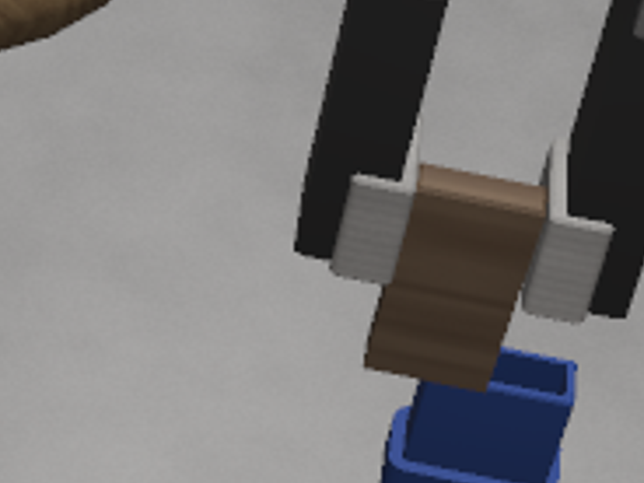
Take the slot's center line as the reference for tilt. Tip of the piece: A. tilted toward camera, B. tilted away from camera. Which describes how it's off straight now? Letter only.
B
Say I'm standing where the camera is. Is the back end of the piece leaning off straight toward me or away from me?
Toward
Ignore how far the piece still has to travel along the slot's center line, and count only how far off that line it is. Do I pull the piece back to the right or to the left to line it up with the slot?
right
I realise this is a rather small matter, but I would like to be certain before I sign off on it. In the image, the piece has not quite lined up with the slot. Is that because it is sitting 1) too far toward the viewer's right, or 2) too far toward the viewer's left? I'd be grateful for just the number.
2
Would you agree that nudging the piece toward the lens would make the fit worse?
Yes
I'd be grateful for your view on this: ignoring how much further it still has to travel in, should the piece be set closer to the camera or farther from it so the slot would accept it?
farther
